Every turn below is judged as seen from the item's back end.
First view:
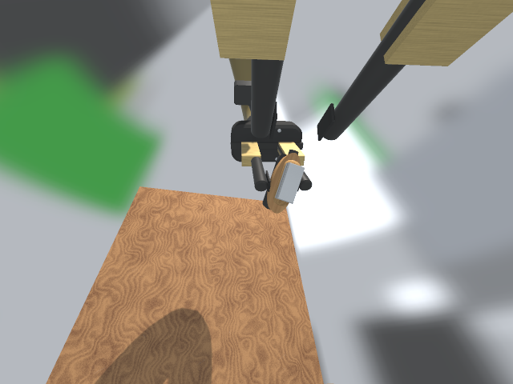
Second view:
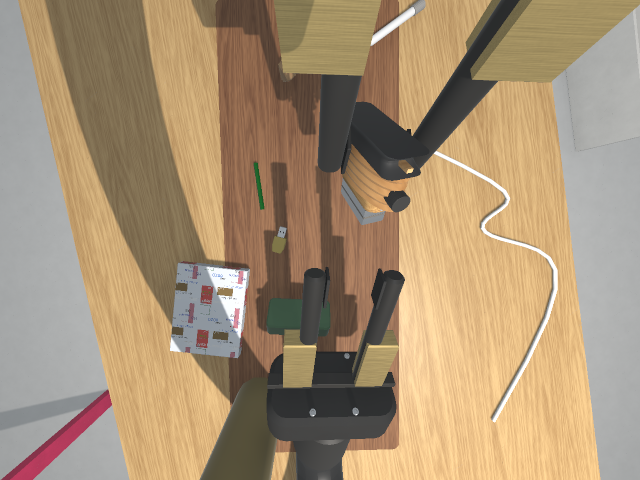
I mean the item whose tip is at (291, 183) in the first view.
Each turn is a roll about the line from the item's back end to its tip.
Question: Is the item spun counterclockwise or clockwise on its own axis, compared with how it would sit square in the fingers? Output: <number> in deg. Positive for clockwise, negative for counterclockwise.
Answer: -19
